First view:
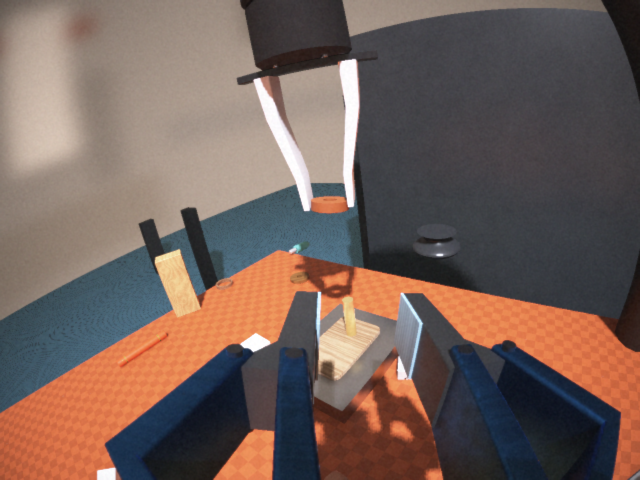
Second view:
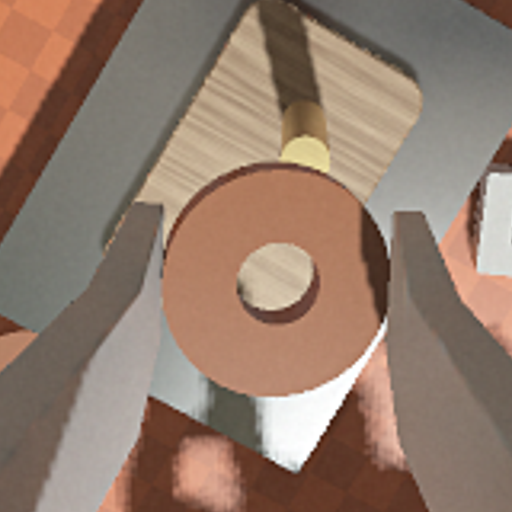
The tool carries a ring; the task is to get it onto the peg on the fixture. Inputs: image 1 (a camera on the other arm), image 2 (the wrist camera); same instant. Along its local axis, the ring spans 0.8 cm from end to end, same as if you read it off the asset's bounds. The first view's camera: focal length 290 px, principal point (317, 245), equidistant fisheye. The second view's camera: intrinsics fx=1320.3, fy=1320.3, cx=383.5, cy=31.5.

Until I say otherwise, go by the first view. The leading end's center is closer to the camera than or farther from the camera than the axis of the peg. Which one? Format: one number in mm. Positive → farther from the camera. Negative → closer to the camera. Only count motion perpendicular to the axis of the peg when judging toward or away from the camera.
5.1

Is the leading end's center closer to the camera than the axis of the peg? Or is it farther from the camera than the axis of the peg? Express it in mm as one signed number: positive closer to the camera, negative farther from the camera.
-5.1

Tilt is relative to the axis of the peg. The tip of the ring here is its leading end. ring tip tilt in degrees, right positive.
-6.9

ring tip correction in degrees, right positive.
6.9

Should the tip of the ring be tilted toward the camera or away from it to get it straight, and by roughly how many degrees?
Away from the camera, 3.3°

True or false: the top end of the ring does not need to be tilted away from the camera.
True
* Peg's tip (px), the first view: (347, 299)
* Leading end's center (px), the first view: (330, 209)
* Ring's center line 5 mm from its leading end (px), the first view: (330, 203)
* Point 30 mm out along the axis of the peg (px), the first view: (344, 271)
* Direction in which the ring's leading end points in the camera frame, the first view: [0.03, 0.94, 0.33]
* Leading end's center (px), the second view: (273, 270)
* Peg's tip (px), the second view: (305, 161)
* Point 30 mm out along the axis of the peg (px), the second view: (306, 198)
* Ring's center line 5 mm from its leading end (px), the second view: (276, 279)
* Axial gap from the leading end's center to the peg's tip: 85.8 mm
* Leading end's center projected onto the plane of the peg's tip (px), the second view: (279, 140)
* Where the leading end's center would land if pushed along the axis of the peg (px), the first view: (342, 297)

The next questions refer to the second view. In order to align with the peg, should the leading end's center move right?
Yes

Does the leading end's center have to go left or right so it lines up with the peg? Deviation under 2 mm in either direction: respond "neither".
Right

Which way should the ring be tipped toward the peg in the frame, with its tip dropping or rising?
rising
